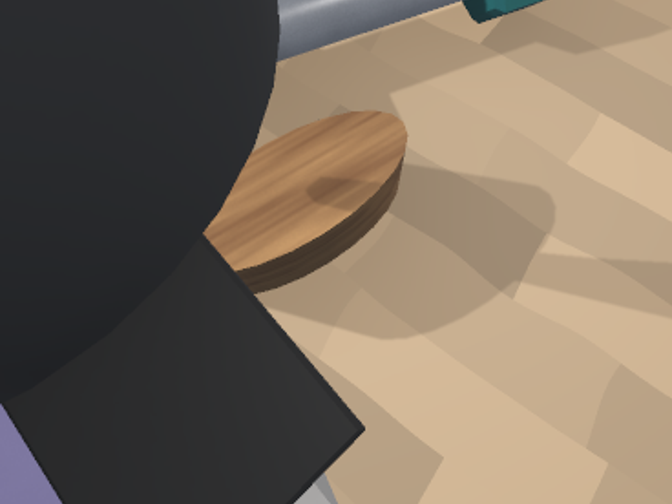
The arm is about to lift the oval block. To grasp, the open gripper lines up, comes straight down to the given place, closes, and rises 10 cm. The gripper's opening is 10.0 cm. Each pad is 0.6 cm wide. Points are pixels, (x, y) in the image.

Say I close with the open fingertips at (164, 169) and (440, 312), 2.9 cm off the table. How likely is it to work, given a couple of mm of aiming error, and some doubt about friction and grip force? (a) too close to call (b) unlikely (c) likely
c
